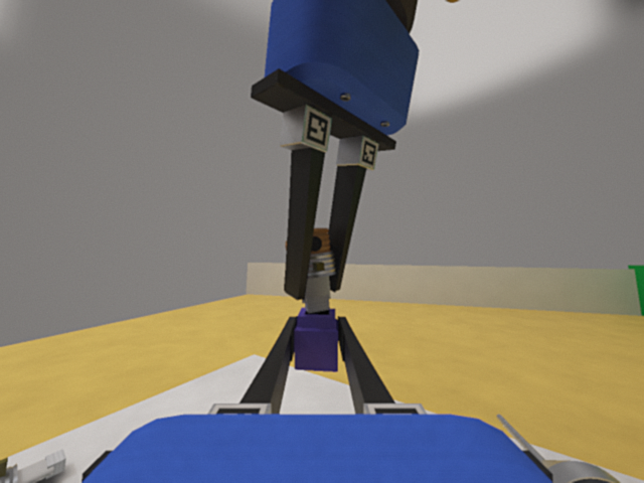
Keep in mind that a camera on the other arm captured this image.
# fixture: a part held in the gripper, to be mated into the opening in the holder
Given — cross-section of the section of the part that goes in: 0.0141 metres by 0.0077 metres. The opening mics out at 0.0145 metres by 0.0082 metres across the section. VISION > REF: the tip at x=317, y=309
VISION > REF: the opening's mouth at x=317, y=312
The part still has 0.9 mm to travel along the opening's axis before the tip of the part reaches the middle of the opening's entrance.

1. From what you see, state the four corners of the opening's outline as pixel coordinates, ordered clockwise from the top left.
x=306, y=309, x=329, y=310, x=328, y=314, x=304, y=314

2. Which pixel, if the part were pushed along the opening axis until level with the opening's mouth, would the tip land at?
x=317, y=311

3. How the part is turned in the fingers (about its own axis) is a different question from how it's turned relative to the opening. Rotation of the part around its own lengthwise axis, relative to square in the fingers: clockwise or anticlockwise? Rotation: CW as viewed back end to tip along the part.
clockwise

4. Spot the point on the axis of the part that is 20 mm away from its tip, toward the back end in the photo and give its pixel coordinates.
x=314, y=278

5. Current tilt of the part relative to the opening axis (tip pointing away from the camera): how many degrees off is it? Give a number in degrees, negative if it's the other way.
-1.4

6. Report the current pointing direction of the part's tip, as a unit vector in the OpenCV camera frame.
[0.09, 1.00, -0.01]

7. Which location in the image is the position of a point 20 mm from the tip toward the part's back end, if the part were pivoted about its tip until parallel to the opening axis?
x=317, y=278

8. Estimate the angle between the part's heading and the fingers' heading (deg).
16.0°

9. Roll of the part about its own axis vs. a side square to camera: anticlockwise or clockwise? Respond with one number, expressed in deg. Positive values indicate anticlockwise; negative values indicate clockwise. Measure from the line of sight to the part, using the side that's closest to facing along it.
14.3

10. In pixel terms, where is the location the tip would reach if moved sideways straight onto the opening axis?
x=317, y=310

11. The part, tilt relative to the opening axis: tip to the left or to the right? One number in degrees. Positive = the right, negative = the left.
5.3

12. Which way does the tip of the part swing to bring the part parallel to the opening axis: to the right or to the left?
left

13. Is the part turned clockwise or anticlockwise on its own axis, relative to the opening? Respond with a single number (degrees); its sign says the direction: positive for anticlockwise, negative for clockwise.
21.1

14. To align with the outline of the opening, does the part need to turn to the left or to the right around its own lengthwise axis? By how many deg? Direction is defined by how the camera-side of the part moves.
left, 21.1°
